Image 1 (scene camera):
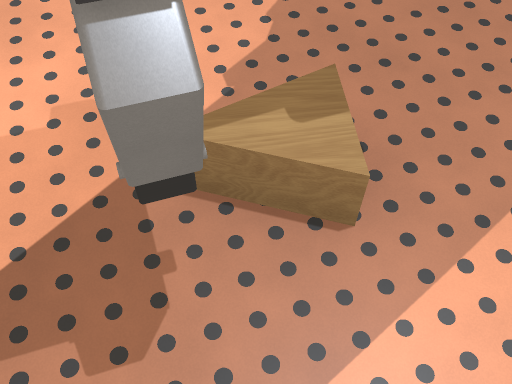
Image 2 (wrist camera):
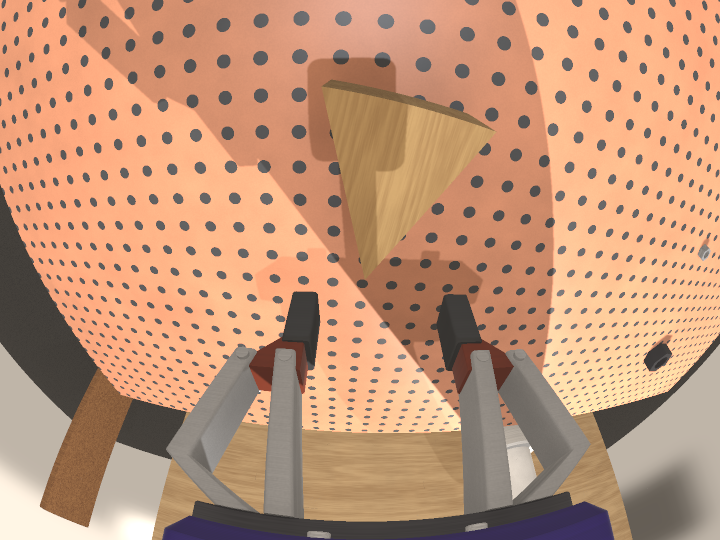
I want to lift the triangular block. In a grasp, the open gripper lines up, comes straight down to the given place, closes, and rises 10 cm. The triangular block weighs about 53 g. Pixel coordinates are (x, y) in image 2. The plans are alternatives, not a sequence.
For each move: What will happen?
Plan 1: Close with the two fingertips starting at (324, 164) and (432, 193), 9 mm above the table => It's held firmly, and lifts cleanly.
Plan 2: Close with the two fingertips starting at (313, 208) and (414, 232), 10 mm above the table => It's held firmly, and lifts cleanly.
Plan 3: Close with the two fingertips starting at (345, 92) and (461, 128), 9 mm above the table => A finger hits the triangular block on the way in.
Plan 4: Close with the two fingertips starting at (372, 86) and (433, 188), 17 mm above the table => A finger hits the triangular block on the way in.
